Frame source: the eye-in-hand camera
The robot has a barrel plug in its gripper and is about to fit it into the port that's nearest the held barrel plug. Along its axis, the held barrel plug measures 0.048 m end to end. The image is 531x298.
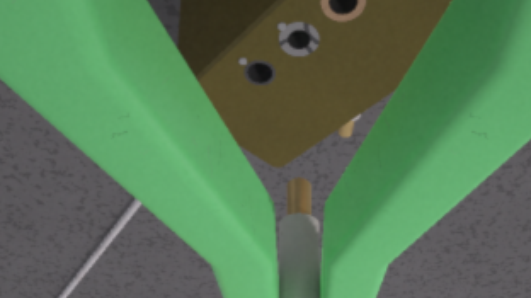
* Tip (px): (298, 182)
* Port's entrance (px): (299, 39)
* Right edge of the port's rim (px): (310, 39)
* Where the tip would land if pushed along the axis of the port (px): (298, 36)
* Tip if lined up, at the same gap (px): (299, 185)
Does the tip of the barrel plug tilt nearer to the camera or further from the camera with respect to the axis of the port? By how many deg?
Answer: Further, 0.8°
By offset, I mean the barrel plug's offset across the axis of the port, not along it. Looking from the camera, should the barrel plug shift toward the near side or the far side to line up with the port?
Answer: Far side
